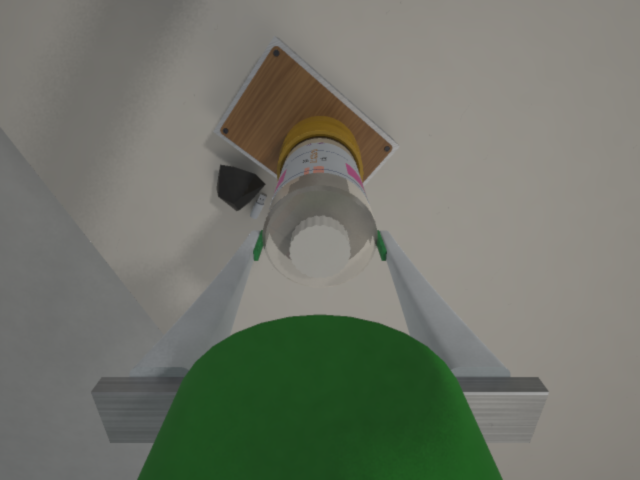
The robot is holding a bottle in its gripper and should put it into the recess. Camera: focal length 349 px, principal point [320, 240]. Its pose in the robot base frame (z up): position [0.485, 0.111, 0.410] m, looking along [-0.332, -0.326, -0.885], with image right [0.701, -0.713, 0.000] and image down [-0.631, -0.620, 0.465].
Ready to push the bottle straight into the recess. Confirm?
Yes. It's lined up and straight, so slide it straight in.

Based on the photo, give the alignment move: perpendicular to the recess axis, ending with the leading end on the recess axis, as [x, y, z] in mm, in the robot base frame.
[0.1, 0.1, 0.0]

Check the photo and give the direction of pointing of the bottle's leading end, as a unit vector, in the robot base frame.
[0.00, 0.00, -1.00]

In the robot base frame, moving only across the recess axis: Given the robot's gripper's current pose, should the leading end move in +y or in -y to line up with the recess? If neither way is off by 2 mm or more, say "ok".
ok
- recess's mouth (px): [320, 175]
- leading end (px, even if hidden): [320, 175]
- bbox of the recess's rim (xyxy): [282, 136, 357, 210]
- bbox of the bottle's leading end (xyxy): [285, 140, 354, 208]
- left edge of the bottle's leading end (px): [285, 175]
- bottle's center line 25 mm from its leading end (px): [320, 185]
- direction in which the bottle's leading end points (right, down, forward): [0.00, -0.47, 0.89]
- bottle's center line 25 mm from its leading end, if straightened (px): [320, 185]
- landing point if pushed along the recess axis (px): [320, 175]
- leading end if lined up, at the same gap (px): [320, 175]
